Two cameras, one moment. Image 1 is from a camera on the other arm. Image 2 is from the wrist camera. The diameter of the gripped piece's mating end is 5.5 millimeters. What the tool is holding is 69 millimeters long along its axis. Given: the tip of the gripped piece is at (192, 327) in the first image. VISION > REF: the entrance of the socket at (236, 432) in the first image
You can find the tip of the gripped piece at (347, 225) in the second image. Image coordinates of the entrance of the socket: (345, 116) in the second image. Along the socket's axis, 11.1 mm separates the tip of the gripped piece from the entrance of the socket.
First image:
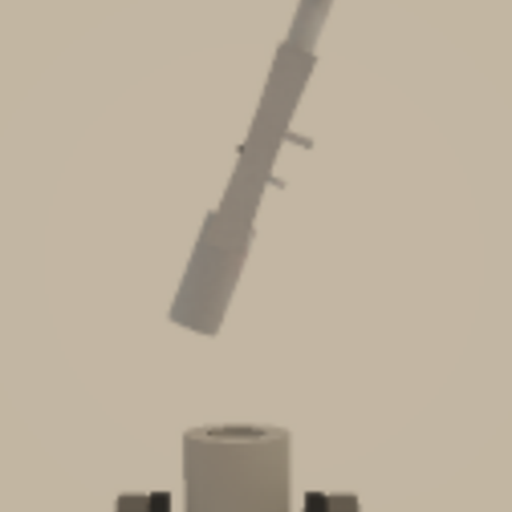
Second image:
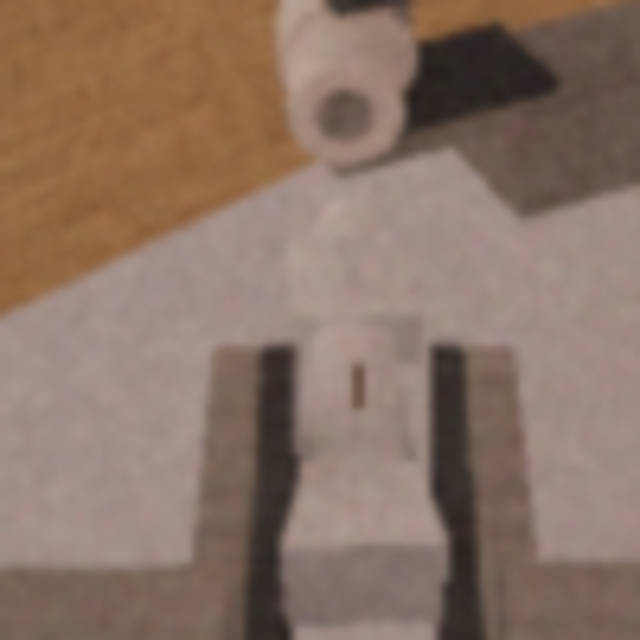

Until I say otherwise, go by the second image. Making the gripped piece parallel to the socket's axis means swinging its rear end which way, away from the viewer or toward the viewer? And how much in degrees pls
Away, 21°
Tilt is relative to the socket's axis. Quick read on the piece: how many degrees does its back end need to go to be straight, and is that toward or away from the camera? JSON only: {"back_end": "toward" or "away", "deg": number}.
{"back_end": "away", "deg": 21}
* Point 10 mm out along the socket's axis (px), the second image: (345, 178)
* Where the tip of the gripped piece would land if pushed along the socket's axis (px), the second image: (348, 155)
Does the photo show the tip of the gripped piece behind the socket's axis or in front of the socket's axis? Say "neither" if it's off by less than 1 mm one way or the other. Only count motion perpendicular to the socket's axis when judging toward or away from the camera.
Behind
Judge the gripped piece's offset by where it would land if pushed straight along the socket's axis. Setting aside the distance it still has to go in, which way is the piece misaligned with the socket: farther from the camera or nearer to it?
Farther
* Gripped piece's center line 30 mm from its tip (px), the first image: (295, 55)
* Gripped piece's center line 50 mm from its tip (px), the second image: (358, 447)
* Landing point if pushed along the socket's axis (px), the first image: (192, 433)
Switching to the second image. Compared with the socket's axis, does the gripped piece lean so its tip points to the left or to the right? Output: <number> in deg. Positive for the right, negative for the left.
-1
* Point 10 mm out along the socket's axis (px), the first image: (236, 337)
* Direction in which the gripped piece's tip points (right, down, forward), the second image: [-0.03, -0.17, 0.98]
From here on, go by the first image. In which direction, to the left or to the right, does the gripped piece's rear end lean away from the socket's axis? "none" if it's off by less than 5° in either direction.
Right
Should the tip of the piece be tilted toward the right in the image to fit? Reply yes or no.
yes
